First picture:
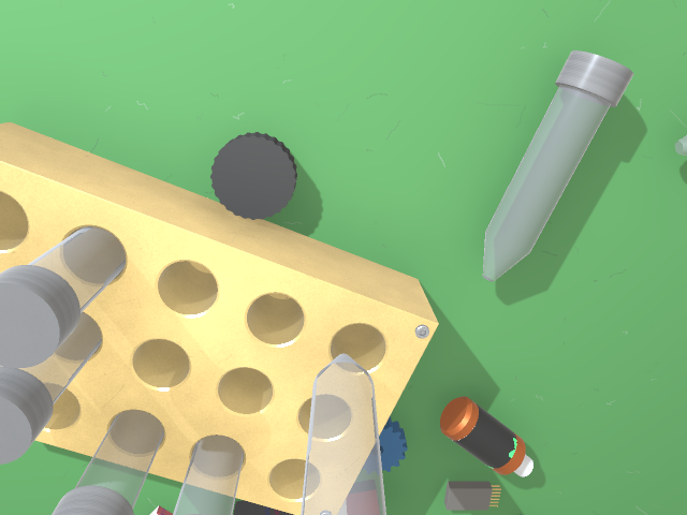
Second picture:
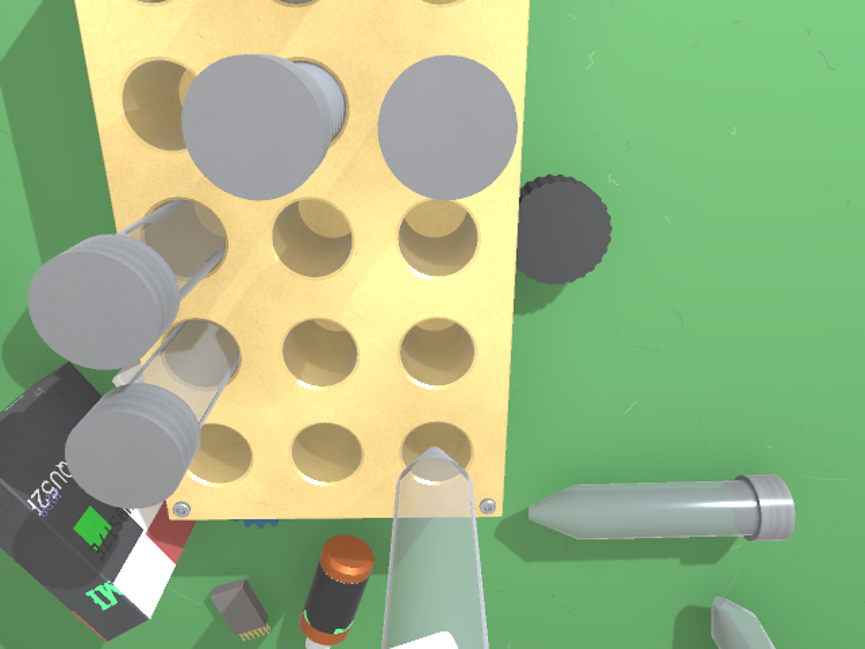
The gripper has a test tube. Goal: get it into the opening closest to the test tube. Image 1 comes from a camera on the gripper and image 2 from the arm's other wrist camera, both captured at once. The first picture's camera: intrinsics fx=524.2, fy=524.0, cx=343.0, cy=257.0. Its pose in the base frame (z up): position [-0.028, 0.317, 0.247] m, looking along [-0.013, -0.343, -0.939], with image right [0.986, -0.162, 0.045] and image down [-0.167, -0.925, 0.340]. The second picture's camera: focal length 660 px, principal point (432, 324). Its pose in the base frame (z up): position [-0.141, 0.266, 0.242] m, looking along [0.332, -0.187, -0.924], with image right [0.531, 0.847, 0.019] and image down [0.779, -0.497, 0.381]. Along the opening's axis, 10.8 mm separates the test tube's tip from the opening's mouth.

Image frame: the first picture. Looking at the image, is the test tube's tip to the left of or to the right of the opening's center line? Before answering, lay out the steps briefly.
Tip at (343, 359), opening at (358, 349)
Gap along the axis ≈ 10.8 mm
Pushed straight in, it lands at (342, 346)
Its miss has a component of 15.6 px left
Scale that way ≈ 2.34 px/mm
Offset = 15.6 / 2.34 = 6.7 mm
Answer: left

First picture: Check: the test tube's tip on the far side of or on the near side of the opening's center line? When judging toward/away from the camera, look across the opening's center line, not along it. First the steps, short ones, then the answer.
The first picture: tip at (343, 359), opening at (358, 349)
The second picture: tip at (434, 454), opening at (436, 454)
Let g be the gap along the axis, d the offset away from the first picture's camera, and s the offset to the right in the first picture
s ≈ -6.7 mm
In the first picture it looks 3.2 mm out along the axis: 0.5 g + 0.86 d + 0.03 s = 3.2
In the second picture it looks -0.8 mm across the axis (right is positive): -0.9 d + 0.45 s = -0.8
Solving: g = 11.0 mm, d = -2.5 mm
Answer: near side

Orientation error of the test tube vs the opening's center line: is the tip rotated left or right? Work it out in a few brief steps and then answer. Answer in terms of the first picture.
Tip at (343, 359)
50 mm back along its center line: (343, 442)
If it were straight, that would be at (350, 442)
The difference has a component of 7.1 px left
At about 3.16 px/mm, that's 7.1 / 3.16 = 2.2 mm
Its back end leans asin(2.2 / 50) = 3° that way, so its tip points right
Answer: right
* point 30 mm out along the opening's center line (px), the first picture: (364, 390)
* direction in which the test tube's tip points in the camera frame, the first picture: [0.00, -0.34, 0.94]
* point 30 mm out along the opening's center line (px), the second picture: (439, 510)
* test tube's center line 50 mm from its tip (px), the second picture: (434, 559)
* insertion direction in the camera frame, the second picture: [-0.02, -0.38, 0.92]
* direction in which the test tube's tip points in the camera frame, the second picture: [0.00, -0.34, 0.94]
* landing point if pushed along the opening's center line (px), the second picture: (433, 436)
